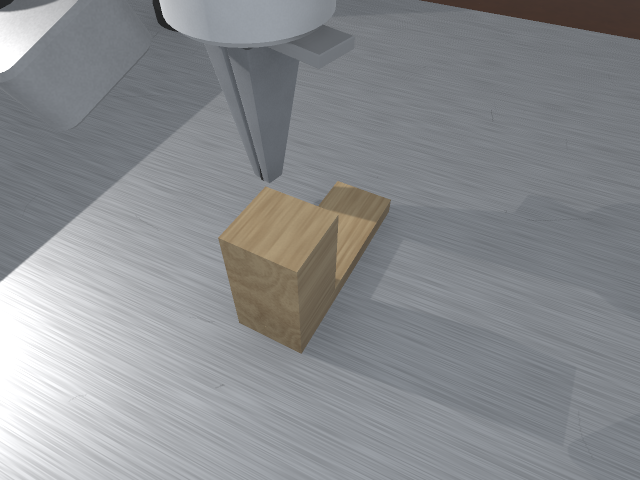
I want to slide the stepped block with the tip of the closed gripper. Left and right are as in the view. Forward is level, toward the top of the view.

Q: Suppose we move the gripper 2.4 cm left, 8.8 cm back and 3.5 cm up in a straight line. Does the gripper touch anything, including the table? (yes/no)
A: no
